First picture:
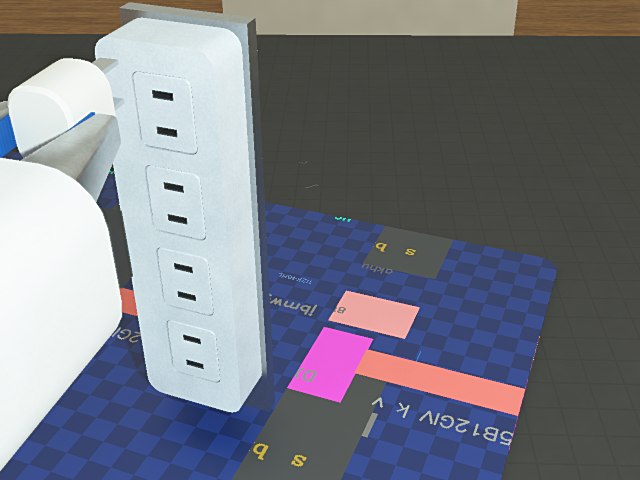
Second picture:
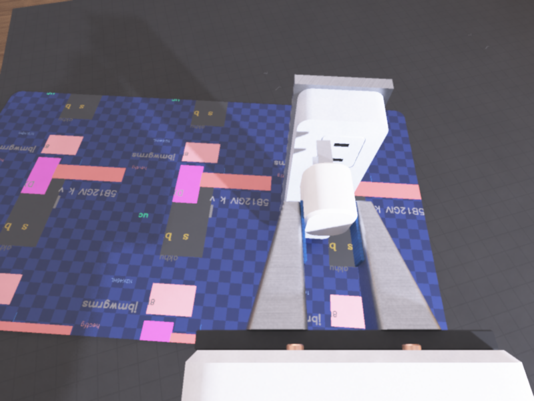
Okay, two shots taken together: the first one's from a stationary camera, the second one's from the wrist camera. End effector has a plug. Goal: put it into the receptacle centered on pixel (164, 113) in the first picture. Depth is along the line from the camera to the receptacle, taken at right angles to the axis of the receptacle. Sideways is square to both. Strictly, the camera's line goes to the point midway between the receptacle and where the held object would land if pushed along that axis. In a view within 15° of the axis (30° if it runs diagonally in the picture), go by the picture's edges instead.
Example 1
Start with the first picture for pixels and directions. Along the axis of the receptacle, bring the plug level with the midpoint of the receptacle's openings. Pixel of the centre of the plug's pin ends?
(127, 70)
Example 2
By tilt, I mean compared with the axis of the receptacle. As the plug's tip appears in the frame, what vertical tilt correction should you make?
Tip tilted down
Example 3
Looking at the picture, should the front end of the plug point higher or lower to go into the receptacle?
lower
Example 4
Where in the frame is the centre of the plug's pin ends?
(112, 80)
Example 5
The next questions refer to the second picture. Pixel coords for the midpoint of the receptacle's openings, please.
(338, 152)
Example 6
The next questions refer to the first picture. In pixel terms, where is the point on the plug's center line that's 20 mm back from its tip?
(78, 106)
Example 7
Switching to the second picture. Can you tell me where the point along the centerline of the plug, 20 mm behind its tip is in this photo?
(324, 186)
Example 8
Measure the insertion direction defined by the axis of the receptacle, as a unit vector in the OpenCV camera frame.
[0.06, -0.89, 0.46]
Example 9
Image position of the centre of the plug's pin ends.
(320, 149)
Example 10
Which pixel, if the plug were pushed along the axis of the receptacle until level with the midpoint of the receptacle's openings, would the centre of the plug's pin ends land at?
(320, 134)
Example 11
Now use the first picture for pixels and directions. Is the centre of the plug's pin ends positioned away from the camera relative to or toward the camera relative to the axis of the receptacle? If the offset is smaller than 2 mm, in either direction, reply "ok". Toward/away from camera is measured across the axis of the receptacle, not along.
ok
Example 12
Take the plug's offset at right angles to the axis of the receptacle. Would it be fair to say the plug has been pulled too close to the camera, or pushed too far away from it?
pushed
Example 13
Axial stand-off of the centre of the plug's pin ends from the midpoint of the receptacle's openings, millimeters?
8.4 mm
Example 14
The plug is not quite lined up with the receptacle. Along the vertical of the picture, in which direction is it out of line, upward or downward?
Upward
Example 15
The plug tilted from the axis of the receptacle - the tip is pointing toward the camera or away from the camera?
Away
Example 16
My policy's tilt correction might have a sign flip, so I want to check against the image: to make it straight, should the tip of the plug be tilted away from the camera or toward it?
The tip should be tilted toward the camera.
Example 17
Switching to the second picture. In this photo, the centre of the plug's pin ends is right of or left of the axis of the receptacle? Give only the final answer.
Left
